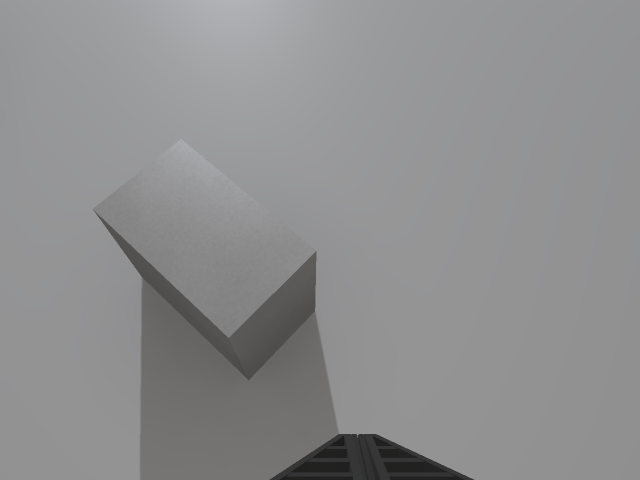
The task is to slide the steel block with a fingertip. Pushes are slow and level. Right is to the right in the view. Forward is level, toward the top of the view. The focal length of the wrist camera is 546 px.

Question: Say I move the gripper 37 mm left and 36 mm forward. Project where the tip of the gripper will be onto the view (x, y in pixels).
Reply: [203, 298]

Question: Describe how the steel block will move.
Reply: It slides, and turns clockwise by about 20° (seen from above).

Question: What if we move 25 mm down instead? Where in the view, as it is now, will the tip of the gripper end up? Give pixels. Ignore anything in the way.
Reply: [349, 467]
